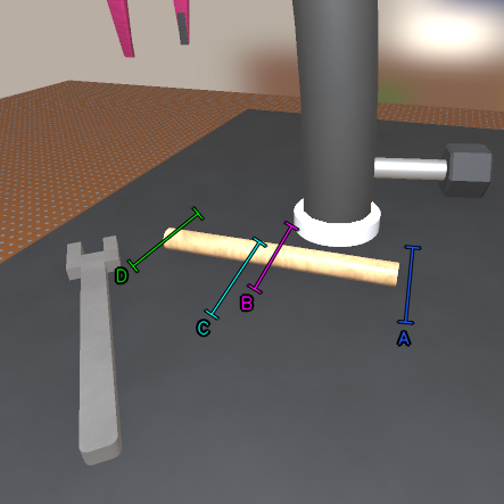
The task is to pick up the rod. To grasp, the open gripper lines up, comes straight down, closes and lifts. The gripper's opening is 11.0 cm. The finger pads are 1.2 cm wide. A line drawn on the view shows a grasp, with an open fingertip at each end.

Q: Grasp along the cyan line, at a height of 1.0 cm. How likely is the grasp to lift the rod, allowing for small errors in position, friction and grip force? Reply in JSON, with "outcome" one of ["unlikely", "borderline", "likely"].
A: {"outcome": "likely"}
